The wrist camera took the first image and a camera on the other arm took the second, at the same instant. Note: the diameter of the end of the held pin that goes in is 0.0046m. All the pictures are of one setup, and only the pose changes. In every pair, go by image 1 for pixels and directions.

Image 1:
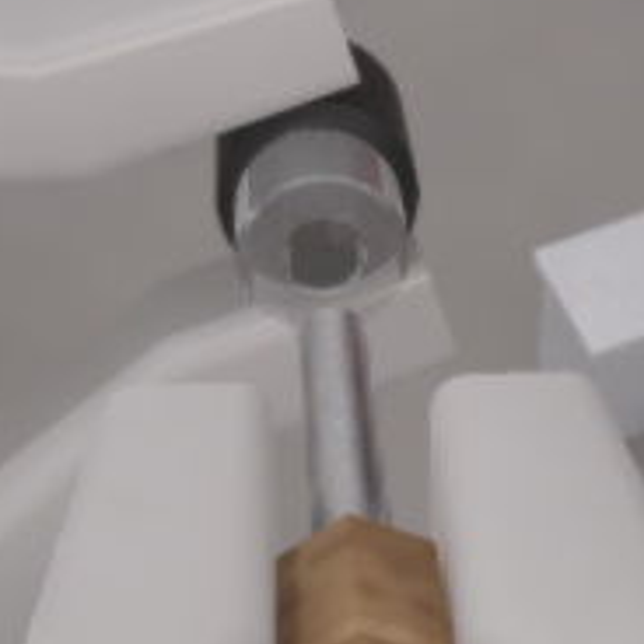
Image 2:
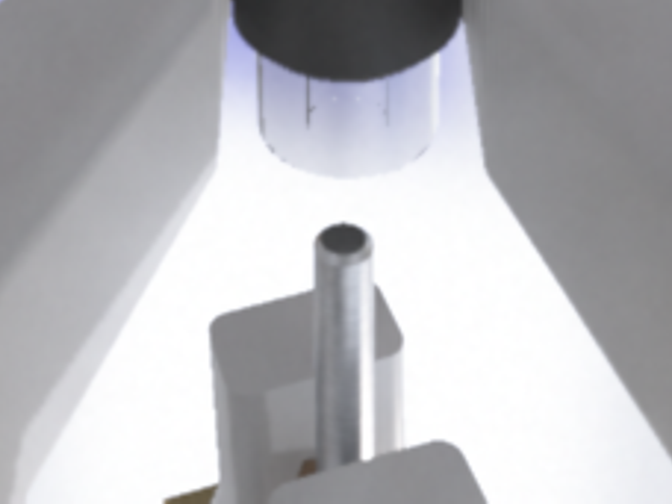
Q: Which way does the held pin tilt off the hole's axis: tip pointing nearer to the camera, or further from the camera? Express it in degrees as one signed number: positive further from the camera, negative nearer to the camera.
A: 0
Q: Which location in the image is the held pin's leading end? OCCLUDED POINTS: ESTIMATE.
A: (332, 333)

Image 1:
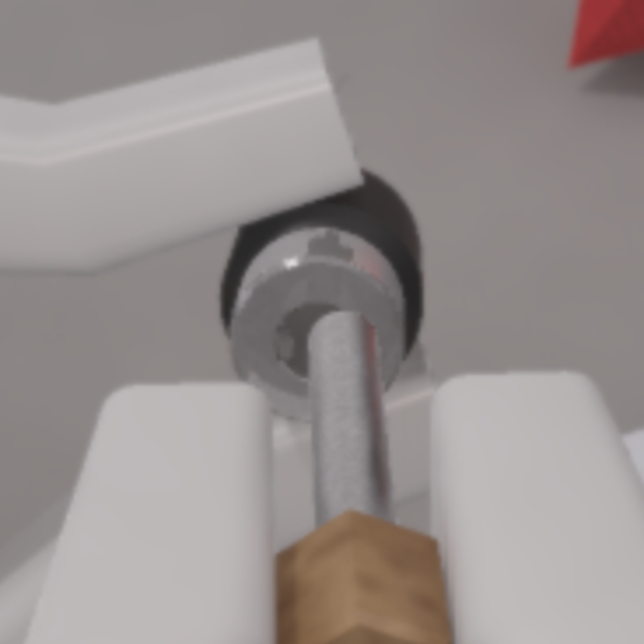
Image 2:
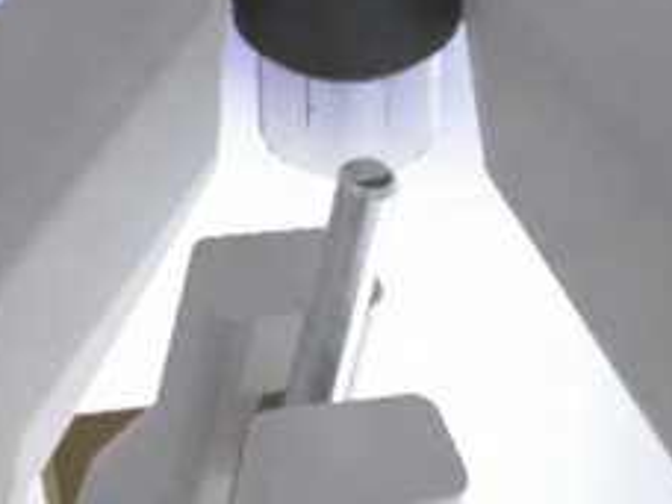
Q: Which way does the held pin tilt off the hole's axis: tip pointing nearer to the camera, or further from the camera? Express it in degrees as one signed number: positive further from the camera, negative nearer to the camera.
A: -10
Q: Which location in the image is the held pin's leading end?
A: (342, 338)

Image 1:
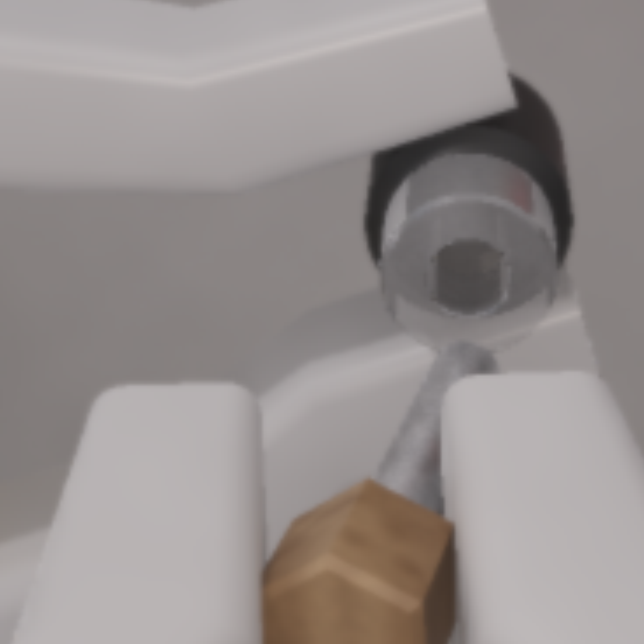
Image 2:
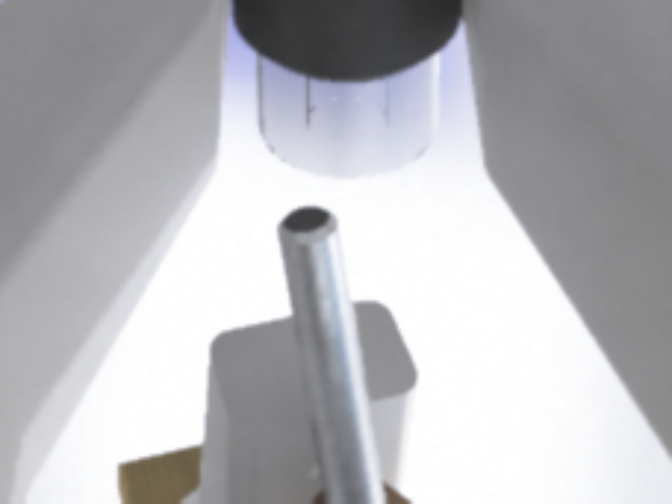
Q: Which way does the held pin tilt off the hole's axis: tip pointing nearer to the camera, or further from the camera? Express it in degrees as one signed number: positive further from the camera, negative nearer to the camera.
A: 5
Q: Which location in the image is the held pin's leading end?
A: (467, 370)

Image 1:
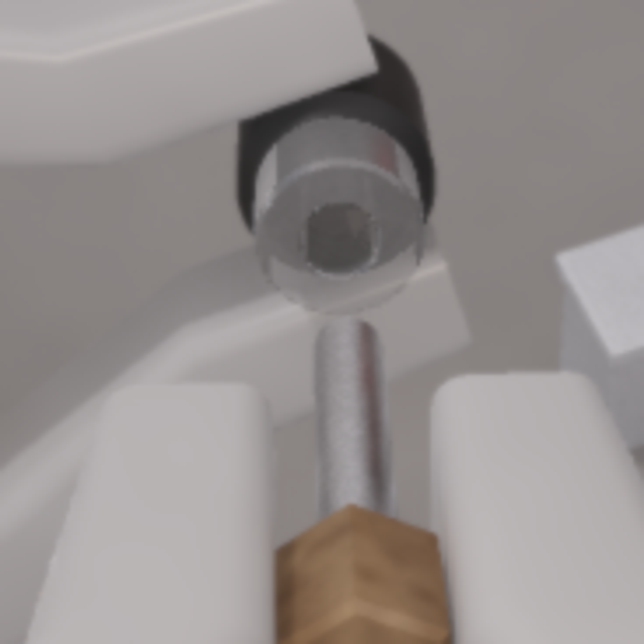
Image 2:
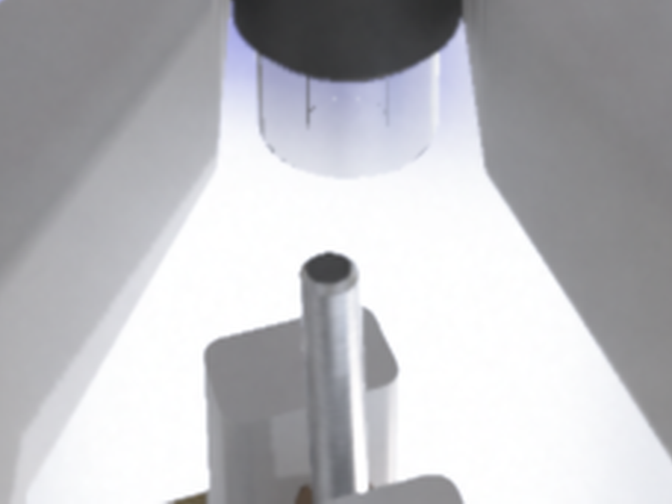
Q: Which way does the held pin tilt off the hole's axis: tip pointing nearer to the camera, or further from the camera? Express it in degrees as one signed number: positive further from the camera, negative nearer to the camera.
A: 2
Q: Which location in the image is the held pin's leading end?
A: (347, 344)
